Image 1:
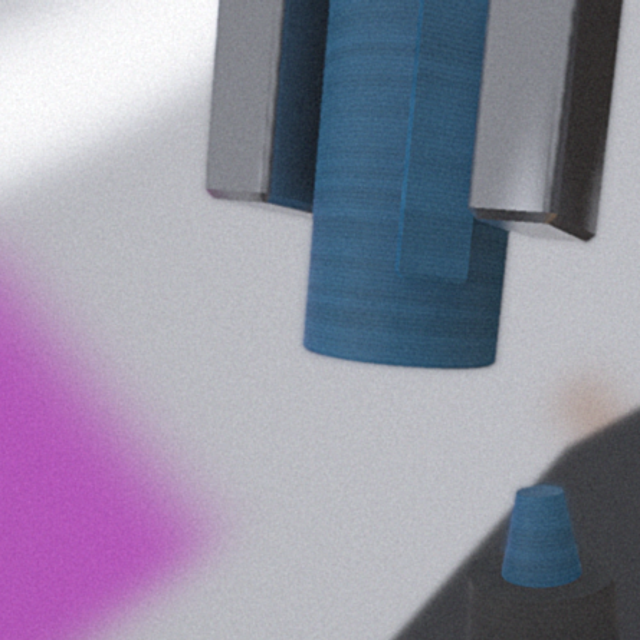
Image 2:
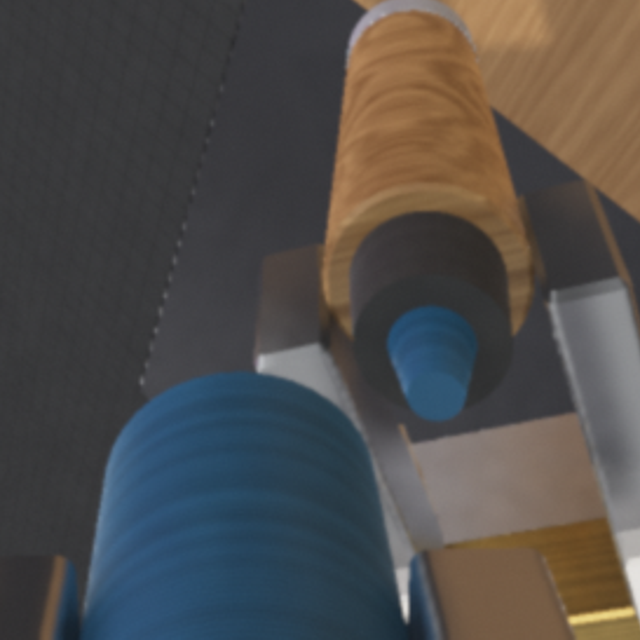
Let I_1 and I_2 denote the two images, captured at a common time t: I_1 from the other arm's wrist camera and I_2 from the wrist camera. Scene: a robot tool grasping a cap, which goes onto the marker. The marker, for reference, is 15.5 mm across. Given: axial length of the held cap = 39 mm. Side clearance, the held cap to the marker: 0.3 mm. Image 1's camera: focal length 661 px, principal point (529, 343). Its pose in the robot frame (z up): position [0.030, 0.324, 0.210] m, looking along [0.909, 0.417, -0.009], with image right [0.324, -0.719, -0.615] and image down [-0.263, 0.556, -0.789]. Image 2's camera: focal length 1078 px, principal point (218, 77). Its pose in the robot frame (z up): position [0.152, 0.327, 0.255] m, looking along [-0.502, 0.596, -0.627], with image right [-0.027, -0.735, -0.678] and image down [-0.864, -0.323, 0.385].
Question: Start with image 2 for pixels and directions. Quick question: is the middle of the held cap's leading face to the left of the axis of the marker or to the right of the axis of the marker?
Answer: left
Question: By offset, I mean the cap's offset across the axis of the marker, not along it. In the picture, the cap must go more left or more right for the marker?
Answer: More right
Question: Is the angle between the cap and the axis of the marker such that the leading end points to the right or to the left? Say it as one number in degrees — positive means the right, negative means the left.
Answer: -8
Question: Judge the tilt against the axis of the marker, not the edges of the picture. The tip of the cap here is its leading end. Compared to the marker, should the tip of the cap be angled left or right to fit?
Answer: Right.
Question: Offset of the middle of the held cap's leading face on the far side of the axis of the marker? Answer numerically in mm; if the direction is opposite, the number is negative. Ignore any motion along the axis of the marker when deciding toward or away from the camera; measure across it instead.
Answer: +0.5
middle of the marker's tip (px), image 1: (539, 490)
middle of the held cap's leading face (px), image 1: (401, 355)
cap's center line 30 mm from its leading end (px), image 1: (430, 55)
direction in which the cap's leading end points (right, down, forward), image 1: [-0.11, 0.99, 0.08]
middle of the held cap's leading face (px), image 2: (240, 487)
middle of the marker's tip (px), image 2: (435, 396)
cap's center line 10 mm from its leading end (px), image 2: (242, 591)
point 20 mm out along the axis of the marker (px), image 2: (449, 575)
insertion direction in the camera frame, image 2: [0.15, -0.29, 0.94]
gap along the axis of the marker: 13.2 mm
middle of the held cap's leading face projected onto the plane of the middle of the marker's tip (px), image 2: (260, 384)
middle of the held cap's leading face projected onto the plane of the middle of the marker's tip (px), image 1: (406, 483)
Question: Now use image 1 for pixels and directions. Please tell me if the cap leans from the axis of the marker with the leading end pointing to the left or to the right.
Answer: left
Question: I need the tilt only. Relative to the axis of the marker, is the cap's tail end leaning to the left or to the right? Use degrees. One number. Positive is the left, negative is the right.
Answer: -8
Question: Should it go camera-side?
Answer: Yes.
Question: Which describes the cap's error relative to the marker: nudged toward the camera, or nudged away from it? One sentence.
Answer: It's nudged away from the camera.
